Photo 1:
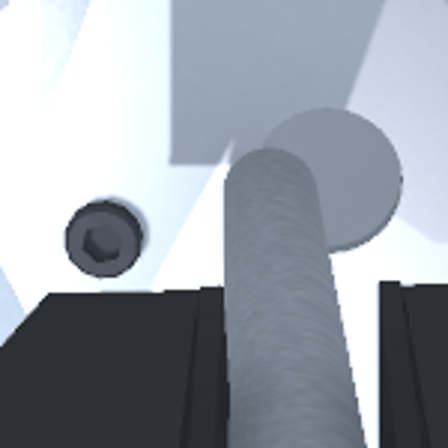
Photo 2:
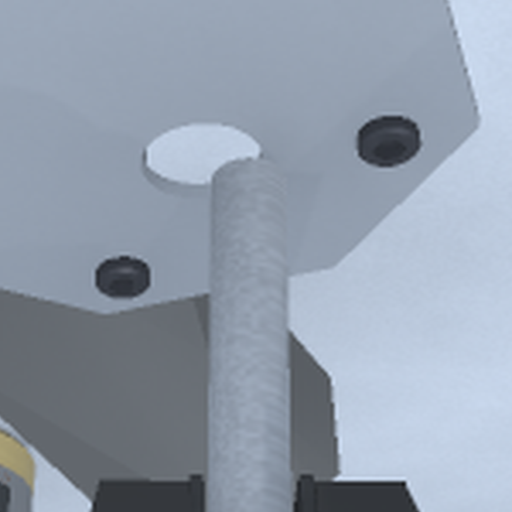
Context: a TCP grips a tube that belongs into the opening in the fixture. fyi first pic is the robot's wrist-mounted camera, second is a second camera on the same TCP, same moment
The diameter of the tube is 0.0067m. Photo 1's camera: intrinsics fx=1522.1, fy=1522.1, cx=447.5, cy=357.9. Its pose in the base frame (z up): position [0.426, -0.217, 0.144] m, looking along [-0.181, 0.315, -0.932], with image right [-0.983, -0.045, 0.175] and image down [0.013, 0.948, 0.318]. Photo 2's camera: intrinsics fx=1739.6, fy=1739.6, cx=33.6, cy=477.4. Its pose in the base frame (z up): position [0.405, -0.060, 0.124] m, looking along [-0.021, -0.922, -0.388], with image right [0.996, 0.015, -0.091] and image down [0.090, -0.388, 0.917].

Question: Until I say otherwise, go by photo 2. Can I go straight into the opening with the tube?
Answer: Not yet. Swing the tube's tail end 2° to the right, pivoting on its leading end. Move the tube 4 mm to the left. Then guide it straight in.
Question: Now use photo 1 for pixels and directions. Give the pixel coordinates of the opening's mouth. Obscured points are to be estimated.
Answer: (327, 182)
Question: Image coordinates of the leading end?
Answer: (270, 193)
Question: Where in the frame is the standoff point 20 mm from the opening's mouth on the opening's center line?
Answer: (335, 275)
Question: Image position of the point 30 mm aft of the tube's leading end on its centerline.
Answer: (287, 368)
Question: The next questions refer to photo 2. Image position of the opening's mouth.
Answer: (201, 162)
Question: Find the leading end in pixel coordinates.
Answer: (248, 181)
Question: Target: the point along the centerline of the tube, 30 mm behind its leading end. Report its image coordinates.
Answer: (249, 474)
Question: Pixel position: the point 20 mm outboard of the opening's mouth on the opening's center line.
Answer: (208, 351)
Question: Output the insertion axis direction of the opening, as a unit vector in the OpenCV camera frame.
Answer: [0.02, -0.89, 0.46]
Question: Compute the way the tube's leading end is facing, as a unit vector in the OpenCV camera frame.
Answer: [0.06, -0.88, 0.48]
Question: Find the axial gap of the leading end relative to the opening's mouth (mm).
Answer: 2 mm
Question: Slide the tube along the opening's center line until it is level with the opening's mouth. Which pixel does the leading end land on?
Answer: (247, 161)
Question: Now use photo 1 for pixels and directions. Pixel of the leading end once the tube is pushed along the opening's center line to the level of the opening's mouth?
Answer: (270, 184)
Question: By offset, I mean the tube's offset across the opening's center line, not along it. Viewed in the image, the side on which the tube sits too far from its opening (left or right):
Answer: Left
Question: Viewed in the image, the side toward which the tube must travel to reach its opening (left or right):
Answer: Right
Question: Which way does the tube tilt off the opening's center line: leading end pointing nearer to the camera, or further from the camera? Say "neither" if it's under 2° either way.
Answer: neither
